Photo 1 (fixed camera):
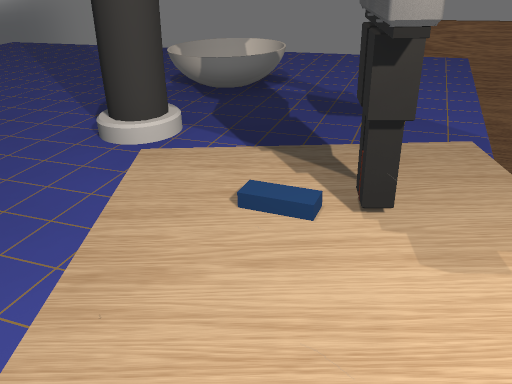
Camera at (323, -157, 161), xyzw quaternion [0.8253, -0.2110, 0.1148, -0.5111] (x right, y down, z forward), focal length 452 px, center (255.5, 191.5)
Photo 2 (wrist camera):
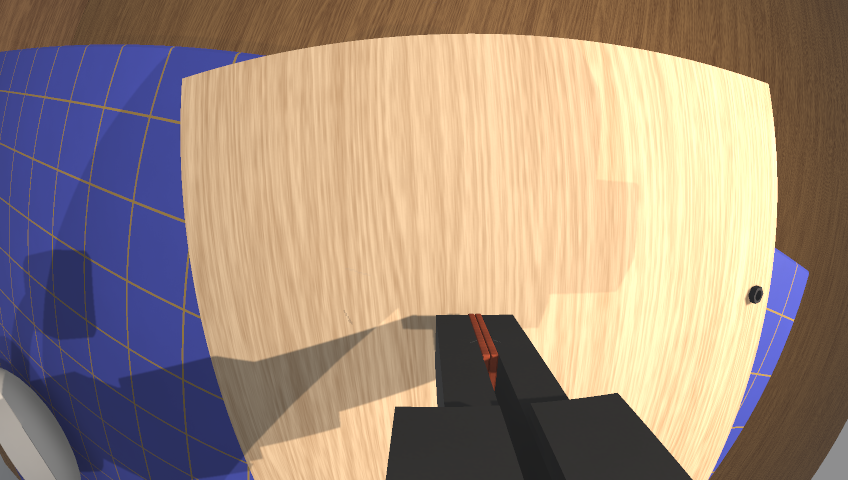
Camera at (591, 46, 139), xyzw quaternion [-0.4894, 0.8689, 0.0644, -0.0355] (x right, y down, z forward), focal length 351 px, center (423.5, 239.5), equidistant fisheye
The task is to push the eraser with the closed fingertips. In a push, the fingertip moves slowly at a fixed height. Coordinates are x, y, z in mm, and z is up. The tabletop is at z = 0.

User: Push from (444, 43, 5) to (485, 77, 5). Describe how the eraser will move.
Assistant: It slides, and turns counterclockwise by about 40° (seen from above).
